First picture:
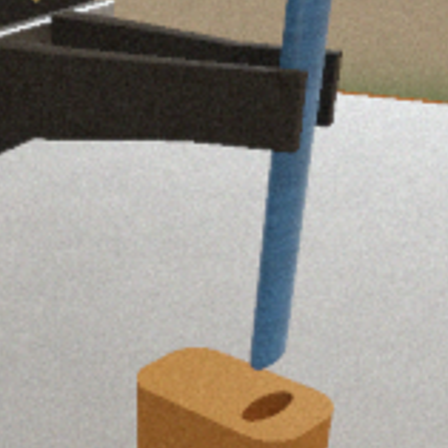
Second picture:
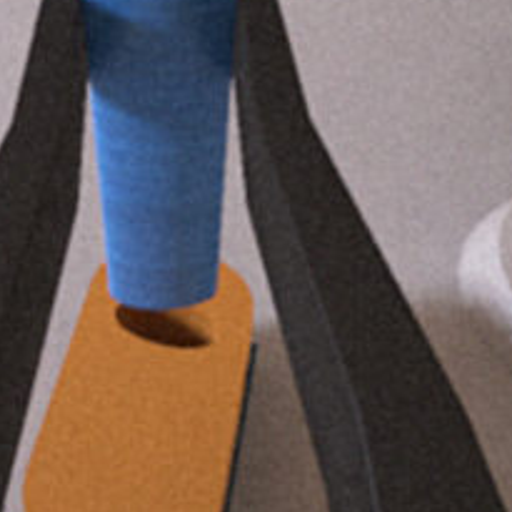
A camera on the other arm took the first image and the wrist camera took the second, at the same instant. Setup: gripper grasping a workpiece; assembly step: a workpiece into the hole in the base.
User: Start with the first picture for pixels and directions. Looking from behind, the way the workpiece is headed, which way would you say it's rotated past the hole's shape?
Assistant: Counterclockwise.
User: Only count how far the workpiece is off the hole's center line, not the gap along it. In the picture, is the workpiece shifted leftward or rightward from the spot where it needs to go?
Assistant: It's shifted leftward.
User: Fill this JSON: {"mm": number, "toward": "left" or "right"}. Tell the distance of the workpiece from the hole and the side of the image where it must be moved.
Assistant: {"mm": 1.5, "toward": "right"}
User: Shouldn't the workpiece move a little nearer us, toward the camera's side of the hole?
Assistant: Yes
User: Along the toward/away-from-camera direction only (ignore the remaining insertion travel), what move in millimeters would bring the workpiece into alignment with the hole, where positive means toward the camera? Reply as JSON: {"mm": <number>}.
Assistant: {"mm": 1.0}
